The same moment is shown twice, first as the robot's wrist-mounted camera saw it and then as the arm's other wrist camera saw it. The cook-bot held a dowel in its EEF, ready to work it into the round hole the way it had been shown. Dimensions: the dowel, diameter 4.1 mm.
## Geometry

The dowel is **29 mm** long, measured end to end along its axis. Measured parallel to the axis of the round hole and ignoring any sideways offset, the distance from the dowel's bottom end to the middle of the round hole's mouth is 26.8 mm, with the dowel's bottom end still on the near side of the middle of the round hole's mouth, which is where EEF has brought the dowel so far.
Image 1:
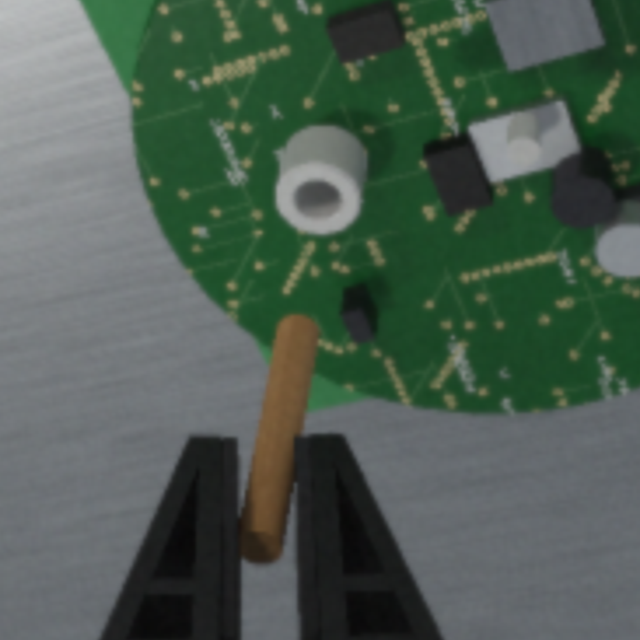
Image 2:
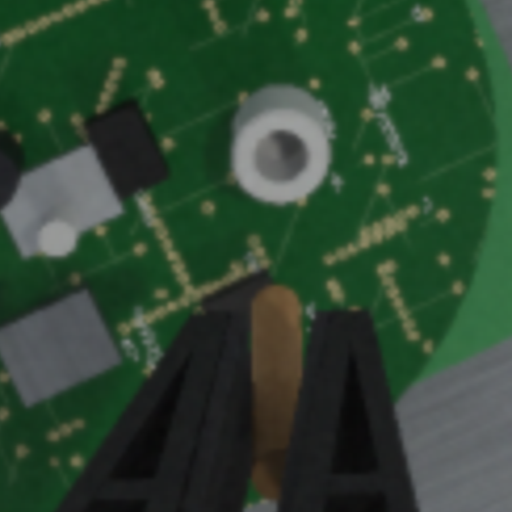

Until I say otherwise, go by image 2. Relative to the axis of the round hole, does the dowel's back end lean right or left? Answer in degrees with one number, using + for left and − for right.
0
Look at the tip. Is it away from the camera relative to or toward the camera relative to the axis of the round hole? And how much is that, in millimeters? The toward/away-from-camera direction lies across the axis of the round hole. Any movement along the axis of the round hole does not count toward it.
Away, 4 mm
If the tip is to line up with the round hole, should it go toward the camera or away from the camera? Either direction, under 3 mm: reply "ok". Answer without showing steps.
Toward
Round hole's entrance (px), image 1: [317, 200]
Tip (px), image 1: [298, 331]
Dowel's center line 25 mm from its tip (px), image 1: [264, 515]
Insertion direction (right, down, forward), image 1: [0.12, -0.64, 0.76]
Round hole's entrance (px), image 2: [280, 157]
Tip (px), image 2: [275, 308]
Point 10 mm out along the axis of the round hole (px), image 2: [282, 194]
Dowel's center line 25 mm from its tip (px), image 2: [280, 449]
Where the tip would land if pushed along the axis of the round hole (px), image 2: [272, 194]
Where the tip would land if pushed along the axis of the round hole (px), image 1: [327, 173]
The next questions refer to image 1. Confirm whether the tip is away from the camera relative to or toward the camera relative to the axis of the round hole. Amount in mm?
Toward, 4 mm
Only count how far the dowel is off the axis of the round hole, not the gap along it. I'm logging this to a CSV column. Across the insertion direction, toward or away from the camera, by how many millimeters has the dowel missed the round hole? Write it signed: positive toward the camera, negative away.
4
